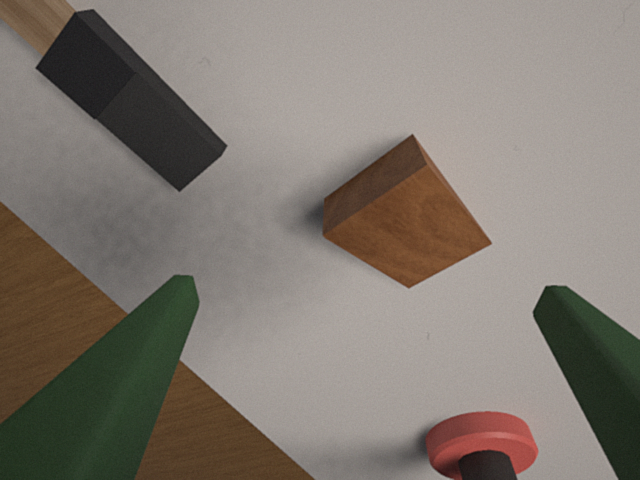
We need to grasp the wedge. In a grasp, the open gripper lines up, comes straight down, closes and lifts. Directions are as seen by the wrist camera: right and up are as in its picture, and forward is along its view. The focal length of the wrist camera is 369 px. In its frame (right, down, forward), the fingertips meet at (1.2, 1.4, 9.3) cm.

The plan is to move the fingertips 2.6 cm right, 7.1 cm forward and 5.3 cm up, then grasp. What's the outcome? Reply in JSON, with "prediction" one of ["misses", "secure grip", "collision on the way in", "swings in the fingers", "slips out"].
{"prediction": "slips out"}

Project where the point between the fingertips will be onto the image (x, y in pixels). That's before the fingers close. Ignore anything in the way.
(405, 151)

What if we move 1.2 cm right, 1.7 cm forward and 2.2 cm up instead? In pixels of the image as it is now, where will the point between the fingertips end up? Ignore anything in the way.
(400, 211)

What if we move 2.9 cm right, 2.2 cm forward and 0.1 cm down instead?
(450, 286)

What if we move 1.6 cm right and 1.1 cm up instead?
(428, 249)

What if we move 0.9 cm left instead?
(332, 294)
